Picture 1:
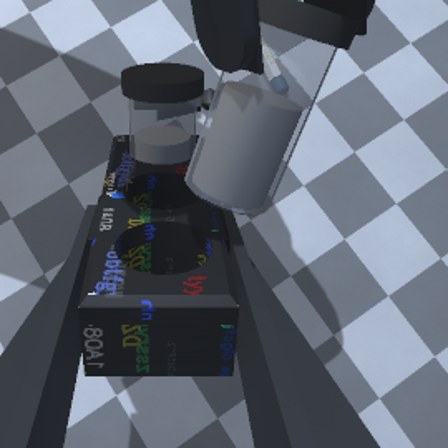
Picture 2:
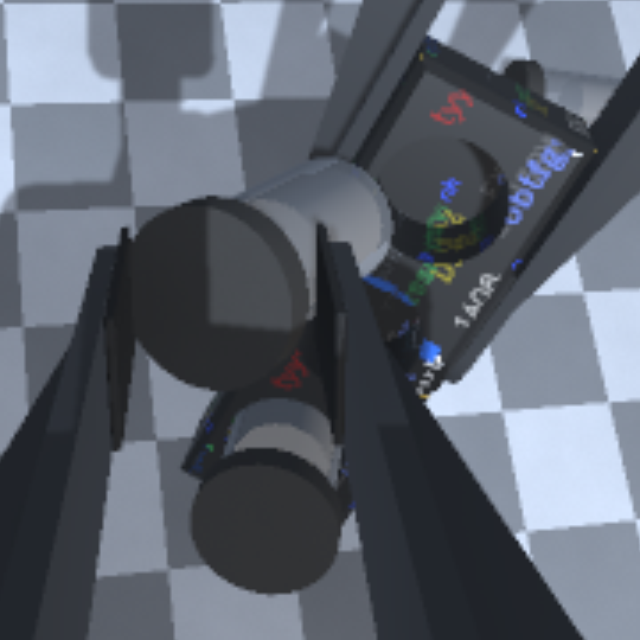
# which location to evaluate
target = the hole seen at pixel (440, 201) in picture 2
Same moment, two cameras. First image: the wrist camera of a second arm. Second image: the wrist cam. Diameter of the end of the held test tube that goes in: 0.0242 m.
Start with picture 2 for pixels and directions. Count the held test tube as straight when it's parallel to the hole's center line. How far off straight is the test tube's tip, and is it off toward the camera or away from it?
3°, away from the camera
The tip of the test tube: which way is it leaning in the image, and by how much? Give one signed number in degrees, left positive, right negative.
-17°
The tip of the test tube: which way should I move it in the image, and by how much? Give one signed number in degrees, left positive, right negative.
17°
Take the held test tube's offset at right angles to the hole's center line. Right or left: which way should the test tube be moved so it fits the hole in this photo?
right
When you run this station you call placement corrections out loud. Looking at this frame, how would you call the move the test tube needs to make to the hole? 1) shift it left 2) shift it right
2
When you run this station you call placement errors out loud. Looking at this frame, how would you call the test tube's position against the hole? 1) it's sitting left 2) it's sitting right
1
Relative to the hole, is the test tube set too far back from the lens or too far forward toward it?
Too far back from the lens, 3 mm.
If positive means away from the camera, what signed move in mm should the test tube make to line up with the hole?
-3 mm
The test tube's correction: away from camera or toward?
Toward the camera.
